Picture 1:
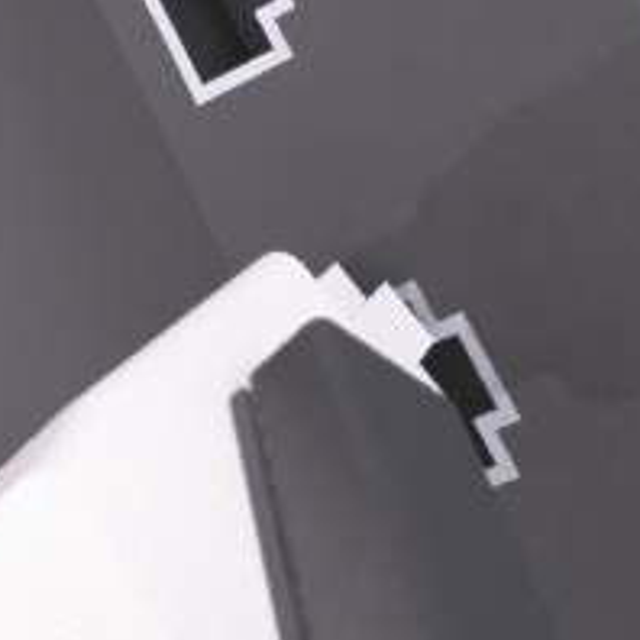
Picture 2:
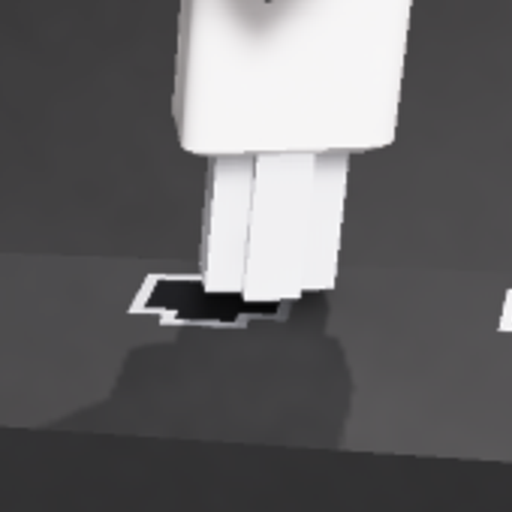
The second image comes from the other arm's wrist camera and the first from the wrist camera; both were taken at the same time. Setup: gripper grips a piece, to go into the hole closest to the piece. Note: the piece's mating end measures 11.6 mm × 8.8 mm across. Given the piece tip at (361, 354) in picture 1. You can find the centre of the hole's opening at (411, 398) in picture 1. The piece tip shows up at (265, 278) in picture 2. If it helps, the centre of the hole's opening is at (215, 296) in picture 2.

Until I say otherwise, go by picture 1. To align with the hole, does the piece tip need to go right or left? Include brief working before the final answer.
Tip at (361, 354), hole at (411, 398)
Gap along the axis ≈ 1.5 mm
Pushed straight in, it lands at (365, 348)
Its miss has a component of 45.0 px left
Scale that way ≈ 13.18 px/mm
Offset = 45.0 / 13.18 = 3.4 mm
So: Right

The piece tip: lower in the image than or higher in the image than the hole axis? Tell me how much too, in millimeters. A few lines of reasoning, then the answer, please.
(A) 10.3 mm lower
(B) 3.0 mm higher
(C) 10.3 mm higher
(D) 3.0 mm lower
Tip at (361, 354), hole at (411, 398)
Gap along the axis ≈ 1.5 mm
Pushed straight in, it lands at (365, 348)
Its miss has a component of 42.0 px toward the top of the picture
Scale that way ≈ 13.88 px/mm
Offset = 42.0 / 13.88 = 3.0 mm
So: B

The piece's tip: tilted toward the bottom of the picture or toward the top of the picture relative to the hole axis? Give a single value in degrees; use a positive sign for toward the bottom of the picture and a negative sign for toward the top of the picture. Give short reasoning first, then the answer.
Tip at (361, 354)
30 mm back along its center line: (242, 494)
If it were straight, that would be at (251, 513)
The difference has a component of 17.9 px toward the top of the picture
At about 18.01 px/mm, that's 17.9 / 18.01 = 1.0 mm
Its rear end leans asin(1.0 / 30) = 2° that way, so its tip points toward the bottom of the picture
So: +2

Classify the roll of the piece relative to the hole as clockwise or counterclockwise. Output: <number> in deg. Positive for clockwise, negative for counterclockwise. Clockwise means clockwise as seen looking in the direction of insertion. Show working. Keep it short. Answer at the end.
Across its tip, its midline runs from (308, 288) to (416, 424)
Matched to the hole, that would run from (322, 279) to (400, 433)
So it's rolled about 15° counterclockwise
So: -15
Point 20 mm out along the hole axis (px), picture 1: (352, 503)
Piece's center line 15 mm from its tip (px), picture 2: (279, 129)
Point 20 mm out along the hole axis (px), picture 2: (224, 98)
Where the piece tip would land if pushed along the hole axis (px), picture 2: (264, 292)
